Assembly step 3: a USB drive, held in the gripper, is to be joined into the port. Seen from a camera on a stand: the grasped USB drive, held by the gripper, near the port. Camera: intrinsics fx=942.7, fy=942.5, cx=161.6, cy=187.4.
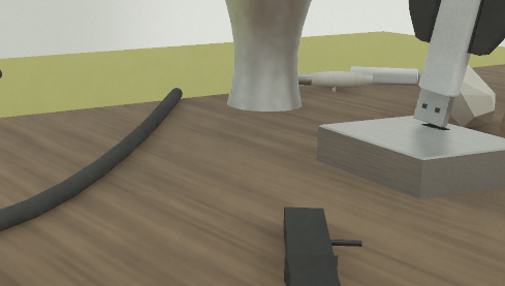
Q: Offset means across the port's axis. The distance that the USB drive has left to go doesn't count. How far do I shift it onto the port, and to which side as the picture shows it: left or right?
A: 2 mm to the right
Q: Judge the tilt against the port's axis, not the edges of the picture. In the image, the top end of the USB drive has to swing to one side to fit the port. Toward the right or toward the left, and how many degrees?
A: Toward the left, 10.3°
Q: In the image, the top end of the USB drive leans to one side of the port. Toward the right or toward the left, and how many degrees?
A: Toward the right, 10.3°
